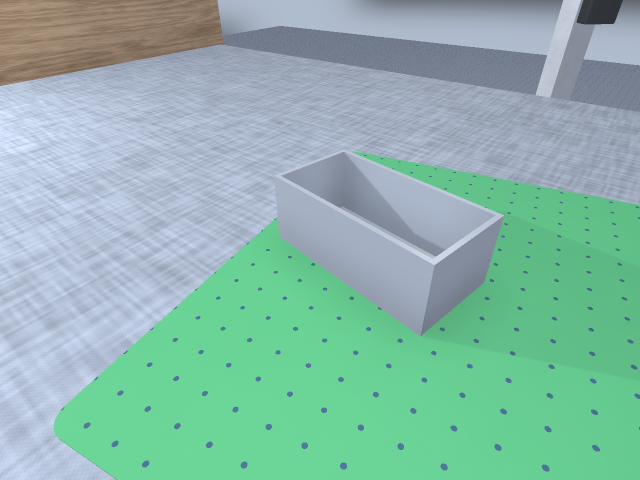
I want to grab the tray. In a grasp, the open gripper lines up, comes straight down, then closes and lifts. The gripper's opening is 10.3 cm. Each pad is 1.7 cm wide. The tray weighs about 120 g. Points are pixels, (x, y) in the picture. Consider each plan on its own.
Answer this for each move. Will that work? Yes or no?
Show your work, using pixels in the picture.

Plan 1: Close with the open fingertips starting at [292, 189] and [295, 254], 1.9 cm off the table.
Way in: clear.
The fingers overlap it by 4.0 cm from their tips.
They meet a corner or a slope.
That's too steep for friction to hold.
Answer: No

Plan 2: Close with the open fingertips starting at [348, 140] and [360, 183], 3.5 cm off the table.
Way in: a finger hits the tray at [370, 163].
Answer: No

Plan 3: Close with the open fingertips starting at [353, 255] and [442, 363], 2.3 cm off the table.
Way in: a finger hits the tray at [336, 209].
Answer: No

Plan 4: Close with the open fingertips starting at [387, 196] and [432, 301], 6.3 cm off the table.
Way in: clear.
Between the pads: nothing. They close 0.5 cm short of it.
Answer: No

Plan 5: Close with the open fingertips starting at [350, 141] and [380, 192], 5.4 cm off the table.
Way in: clear.
The fingers overlap it by 0.5 cm from their tips.
Width at the pads: 3.6 cm
Once gripped, the pads press on it head-on.
Weight: about 120 g
Center of mass: [375, 234], 6.1 cm horizontally from the middle of where it's gripped
The pads can hold that.
Answer: Yes

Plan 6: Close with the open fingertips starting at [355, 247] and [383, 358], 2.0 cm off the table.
Way in: clear.
The fingers overlap it by 3.9 cm from their tips.
Width at the pads: 2.6 cm
Once gripped, the pads press on it head-on.
Weight: about 120 g
Center of mass: [375, 234], 4.2 cm horizontally from the middle of where it's gripped
The pads can hold that.
Answer: Yes

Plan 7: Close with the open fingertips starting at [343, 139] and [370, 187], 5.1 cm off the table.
Way in: clear.
The fingers overlap it by 0.8 cm from their tips.
Width at the pads: 2.8 cm
Once gripped, the pads press on it about 20° from head-on.
Weight: about 120 g
Center of mass: [375, 234], 6.7 cm horizontally from the middle of where it's gripped
The pads can hold that.
Answer: Yes

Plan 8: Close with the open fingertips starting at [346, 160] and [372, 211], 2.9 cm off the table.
Way in: clear.
The fingers overlap it by 2.9 cm from their tips.
Width at the pads: 3.2 cm
Once gripped, the pads press on it about 15° from head-on.
Weight: about 120 g
Center of mass: [375, 234], 6.3 cm horizontally from the middle of where it's gripped
The pads can hold that.
Answer: Yes
